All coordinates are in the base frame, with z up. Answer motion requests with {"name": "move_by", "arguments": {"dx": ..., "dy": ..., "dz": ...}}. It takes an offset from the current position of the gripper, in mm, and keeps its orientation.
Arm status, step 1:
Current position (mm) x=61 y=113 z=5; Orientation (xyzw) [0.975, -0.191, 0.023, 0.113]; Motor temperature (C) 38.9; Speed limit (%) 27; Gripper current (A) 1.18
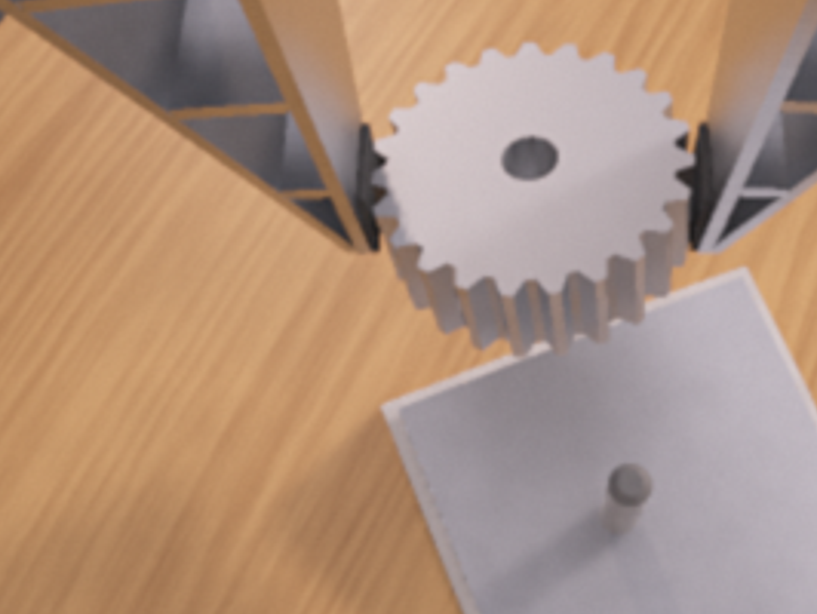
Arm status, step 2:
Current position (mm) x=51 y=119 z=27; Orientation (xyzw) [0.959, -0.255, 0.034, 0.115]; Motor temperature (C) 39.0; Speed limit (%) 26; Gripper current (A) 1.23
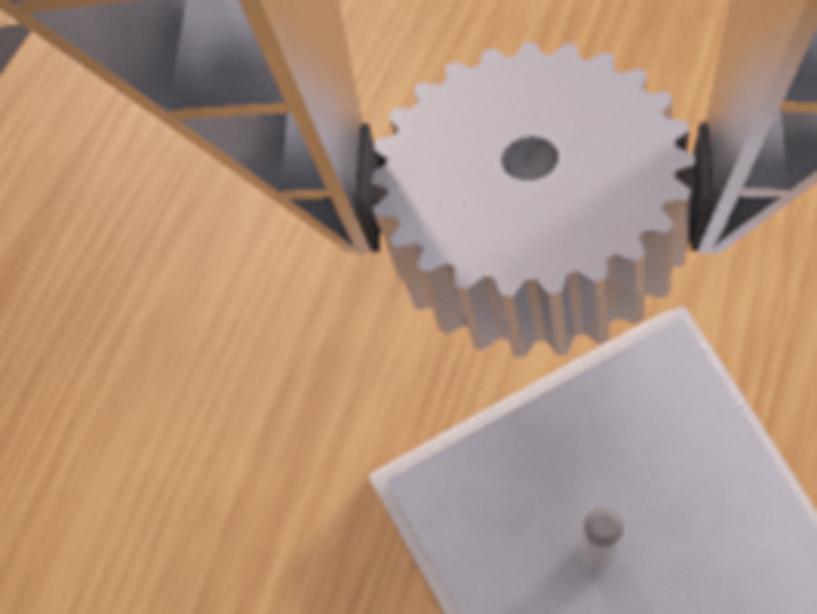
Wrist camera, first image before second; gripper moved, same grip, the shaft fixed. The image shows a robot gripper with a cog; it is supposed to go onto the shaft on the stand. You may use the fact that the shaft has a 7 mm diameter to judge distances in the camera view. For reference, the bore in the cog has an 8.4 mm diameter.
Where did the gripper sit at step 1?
x=61 y=113 z=5
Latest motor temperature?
39.0 C
